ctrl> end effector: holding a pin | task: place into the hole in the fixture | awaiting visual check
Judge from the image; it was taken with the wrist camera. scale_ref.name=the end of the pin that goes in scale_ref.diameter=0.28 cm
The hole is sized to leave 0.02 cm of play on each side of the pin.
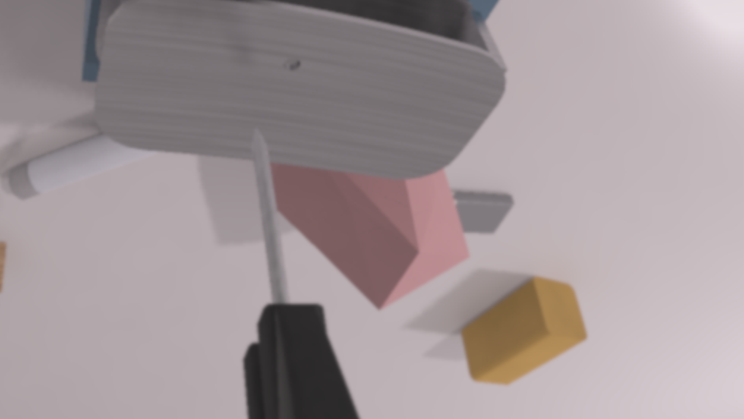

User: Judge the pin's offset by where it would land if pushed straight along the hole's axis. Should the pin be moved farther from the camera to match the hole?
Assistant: No
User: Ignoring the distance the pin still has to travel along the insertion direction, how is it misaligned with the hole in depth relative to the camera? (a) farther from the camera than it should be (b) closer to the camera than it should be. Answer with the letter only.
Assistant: a
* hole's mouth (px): [291, 64]
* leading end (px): [256, 129]
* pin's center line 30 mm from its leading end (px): [276, 265]
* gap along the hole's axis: 0.009 m
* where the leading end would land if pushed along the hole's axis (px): [251, 96]
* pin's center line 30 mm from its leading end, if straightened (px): [276, 265]
